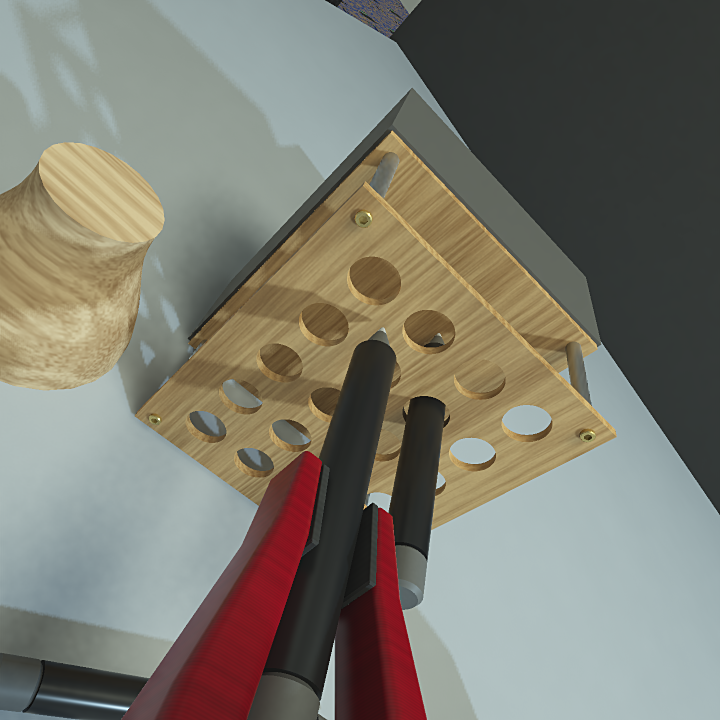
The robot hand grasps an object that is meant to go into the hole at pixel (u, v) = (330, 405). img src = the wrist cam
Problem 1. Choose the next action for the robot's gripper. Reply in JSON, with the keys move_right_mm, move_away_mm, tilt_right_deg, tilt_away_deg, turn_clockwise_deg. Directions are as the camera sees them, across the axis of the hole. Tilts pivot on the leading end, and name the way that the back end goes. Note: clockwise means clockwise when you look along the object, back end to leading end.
{"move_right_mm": -7.0, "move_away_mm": 34.1, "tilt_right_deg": -1, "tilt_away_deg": 0, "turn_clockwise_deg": 0}
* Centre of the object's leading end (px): [382, 329]
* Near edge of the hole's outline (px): [336, 388]
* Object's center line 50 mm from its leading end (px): [344, 469]
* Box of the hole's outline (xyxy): [308, 387, 353, 423]
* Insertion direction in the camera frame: [0.18, -0.58, 0.79]
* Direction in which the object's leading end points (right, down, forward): [0.17, -0.58, 0.80]
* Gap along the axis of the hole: 3 mm
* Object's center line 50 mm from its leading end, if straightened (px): [341, 469]
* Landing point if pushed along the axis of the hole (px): [384, 322]
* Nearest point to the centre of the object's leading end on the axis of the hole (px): [328, 412]
